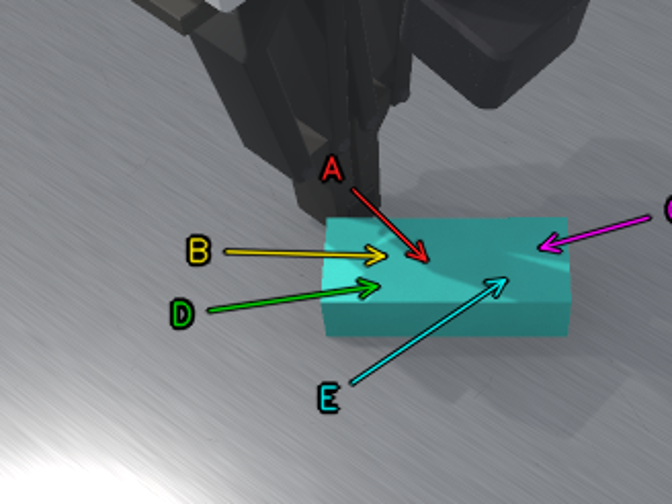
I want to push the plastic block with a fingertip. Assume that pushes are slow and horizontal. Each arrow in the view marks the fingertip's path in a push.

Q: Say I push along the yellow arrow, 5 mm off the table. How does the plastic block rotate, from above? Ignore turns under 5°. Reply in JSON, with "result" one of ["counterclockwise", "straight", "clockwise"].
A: {"result": "clockwise"}
